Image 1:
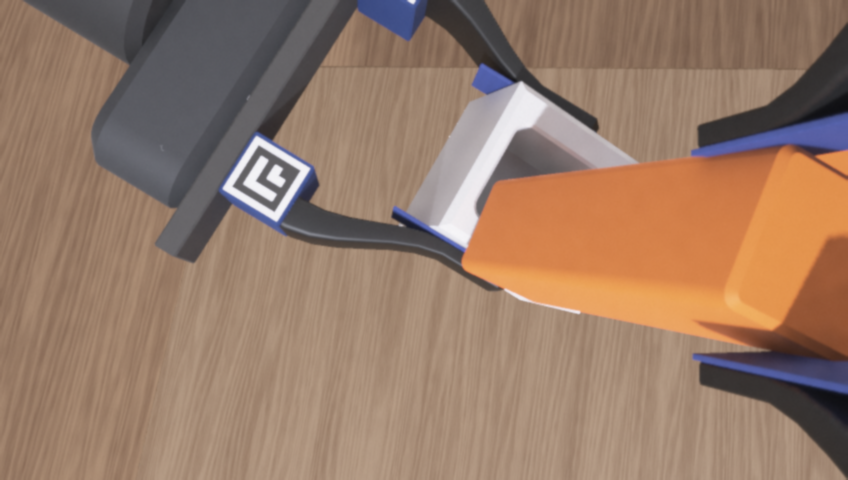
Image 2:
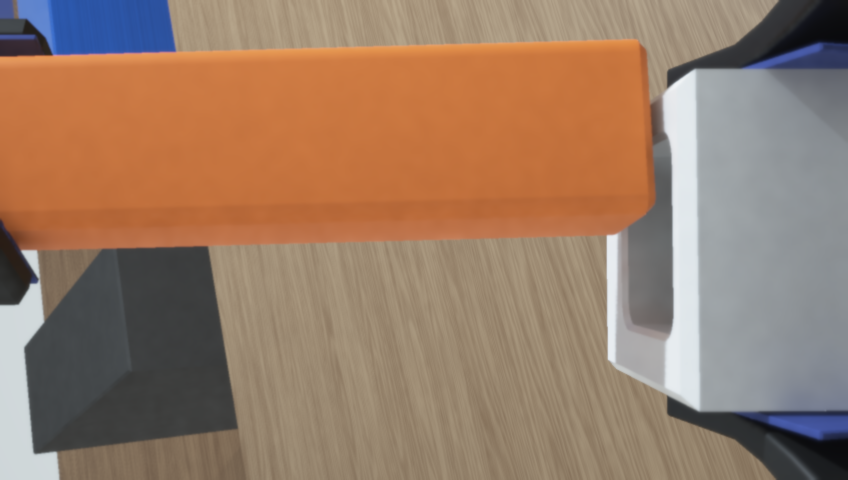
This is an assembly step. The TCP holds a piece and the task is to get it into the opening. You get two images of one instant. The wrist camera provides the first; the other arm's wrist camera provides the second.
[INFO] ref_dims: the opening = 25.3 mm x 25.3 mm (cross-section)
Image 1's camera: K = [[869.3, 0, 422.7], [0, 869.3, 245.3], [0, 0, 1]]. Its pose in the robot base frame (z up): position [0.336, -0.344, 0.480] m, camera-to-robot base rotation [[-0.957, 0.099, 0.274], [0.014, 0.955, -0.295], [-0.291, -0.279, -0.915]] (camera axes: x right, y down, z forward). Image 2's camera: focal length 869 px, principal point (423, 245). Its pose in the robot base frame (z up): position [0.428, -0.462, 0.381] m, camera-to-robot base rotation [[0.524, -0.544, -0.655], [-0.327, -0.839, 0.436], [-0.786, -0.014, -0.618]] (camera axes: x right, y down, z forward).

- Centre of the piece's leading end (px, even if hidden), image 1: (517, 242)
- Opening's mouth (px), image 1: (539, 193)
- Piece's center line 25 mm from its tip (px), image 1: (564, 244)
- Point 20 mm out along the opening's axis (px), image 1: (575, 190)
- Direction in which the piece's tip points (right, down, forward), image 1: [-0.30, -0.02, 0.95]
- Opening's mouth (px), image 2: (644, 238)
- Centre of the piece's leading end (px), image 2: (632, 143)
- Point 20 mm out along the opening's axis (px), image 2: (500, 239)
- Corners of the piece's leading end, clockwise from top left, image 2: (646, 45), (655, 203), (620, 228), (613, 94)
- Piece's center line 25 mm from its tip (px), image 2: (454, 148)
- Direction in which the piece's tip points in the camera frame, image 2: [1.00, -0.03, -0.01]
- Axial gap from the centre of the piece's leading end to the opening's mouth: 1 mm
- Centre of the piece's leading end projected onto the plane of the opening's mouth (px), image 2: (641, 143)
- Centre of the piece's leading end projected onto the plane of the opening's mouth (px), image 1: (515, 241)
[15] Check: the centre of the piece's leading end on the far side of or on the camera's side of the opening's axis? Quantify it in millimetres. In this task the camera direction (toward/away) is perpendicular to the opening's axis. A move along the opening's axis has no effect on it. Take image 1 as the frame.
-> 6 mm to the camera's side
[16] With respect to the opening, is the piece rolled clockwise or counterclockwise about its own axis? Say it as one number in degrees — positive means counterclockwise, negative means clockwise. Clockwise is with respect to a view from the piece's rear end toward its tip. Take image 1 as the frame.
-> 6
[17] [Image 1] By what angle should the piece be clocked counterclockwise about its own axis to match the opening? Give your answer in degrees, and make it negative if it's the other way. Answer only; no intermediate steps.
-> -6
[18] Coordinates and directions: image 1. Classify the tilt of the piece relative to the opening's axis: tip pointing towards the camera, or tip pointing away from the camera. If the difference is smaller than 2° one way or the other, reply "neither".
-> neither
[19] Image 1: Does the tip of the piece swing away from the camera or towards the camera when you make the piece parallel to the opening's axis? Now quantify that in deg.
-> 2° away
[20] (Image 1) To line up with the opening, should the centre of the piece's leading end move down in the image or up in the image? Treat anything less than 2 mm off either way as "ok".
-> Up
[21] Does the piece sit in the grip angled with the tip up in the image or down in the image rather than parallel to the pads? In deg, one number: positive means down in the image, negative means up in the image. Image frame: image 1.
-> -2
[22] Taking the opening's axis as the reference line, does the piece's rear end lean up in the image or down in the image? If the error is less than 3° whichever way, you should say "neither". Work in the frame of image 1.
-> neither
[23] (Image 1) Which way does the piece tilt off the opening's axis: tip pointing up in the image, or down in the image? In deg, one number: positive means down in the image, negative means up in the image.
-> 0
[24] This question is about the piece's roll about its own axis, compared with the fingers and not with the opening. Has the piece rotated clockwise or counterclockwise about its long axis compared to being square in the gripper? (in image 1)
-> Clockwise
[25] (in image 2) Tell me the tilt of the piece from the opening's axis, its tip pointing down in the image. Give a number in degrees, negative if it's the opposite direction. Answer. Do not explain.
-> -1
